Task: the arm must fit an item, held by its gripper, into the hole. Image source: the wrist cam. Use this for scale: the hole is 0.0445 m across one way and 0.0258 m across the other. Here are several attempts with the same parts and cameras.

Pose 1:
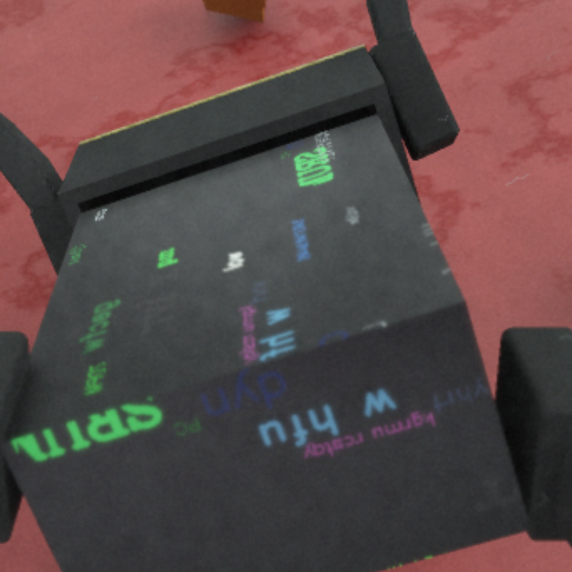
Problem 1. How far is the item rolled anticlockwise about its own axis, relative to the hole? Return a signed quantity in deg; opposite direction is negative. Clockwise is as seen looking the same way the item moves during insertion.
0
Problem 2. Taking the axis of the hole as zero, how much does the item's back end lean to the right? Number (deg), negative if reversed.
0
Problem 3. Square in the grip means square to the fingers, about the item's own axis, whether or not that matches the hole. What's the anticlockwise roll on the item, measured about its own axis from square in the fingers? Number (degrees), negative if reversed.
+19
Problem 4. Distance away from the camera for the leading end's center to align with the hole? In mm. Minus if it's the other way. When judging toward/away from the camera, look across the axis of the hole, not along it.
+0.2

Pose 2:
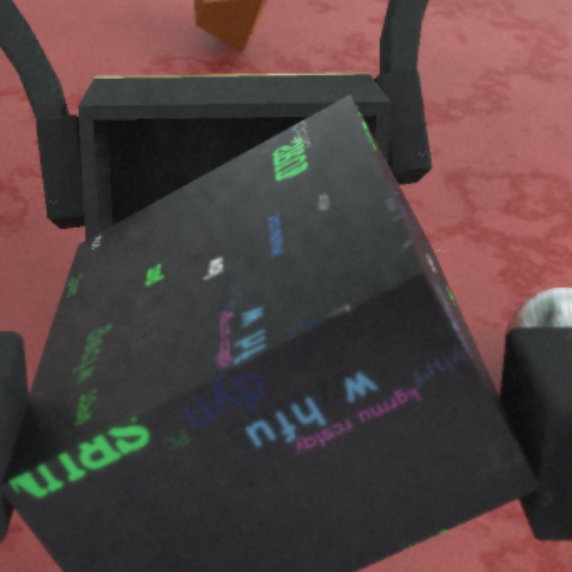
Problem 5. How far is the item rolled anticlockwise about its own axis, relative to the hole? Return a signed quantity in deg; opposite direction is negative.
+29
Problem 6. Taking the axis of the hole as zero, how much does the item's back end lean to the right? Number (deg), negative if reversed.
-1
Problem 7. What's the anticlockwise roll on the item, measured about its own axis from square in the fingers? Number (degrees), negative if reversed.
+29
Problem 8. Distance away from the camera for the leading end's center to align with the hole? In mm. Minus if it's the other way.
-0.8

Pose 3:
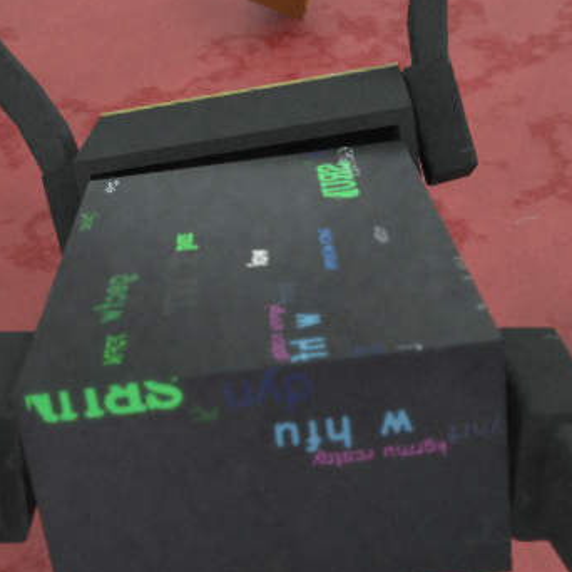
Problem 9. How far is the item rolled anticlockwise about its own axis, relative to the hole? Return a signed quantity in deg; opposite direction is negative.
-3
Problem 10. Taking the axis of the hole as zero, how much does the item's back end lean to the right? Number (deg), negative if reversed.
+3
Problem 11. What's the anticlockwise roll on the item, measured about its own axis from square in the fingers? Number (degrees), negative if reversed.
+7
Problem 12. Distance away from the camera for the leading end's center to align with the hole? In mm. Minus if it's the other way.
+0.2

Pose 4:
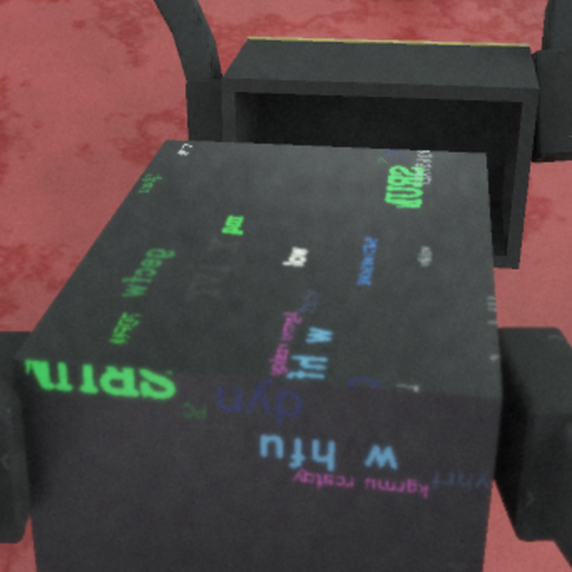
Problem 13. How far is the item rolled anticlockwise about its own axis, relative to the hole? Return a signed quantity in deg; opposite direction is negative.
0
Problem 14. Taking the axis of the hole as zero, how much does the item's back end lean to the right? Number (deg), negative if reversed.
0
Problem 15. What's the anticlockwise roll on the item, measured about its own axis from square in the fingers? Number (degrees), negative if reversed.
0
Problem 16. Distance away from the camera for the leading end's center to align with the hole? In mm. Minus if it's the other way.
+0.3

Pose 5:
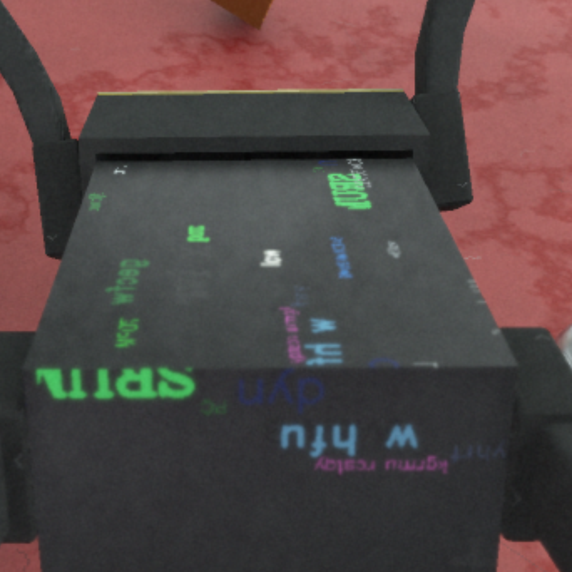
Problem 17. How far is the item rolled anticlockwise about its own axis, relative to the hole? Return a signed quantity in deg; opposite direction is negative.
0
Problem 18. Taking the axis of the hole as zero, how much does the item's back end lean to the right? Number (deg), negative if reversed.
0
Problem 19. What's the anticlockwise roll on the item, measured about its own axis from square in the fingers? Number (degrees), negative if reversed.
0
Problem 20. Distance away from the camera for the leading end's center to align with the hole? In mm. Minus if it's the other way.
0.0

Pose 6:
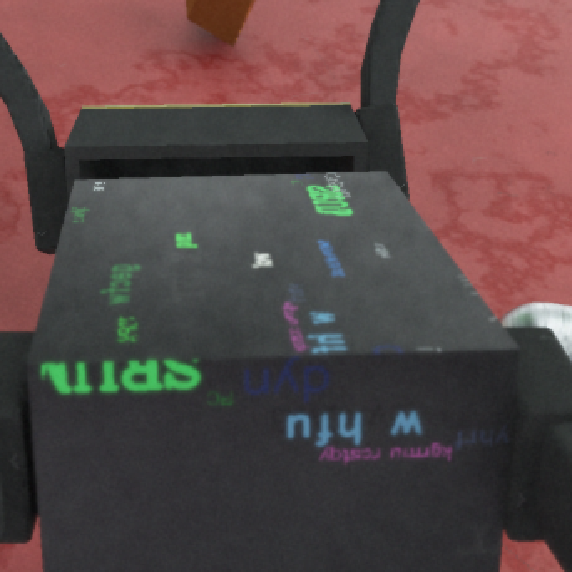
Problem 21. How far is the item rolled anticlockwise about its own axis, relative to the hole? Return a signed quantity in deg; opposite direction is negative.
0
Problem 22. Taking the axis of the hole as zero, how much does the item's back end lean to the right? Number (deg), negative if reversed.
+3
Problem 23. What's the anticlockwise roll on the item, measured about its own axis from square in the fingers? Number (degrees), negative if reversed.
0
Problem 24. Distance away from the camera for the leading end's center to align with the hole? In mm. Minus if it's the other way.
+5.3
